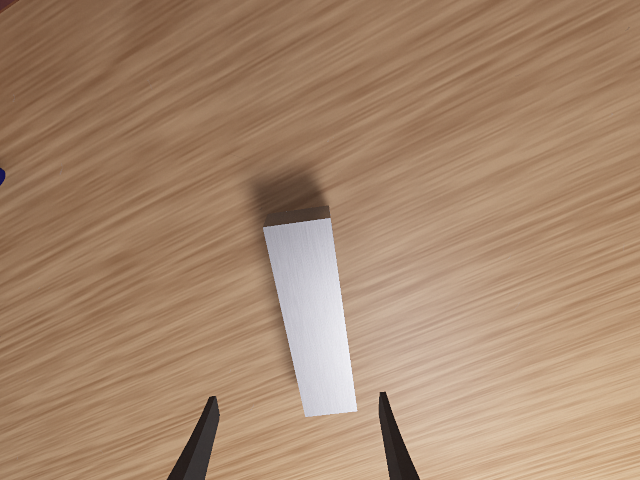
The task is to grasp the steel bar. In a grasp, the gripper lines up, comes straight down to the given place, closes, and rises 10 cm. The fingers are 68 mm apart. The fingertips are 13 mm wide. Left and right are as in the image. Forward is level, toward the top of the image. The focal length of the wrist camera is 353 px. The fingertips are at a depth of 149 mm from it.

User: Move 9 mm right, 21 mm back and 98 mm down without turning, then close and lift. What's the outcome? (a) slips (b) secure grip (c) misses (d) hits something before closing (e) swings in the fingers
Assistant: b
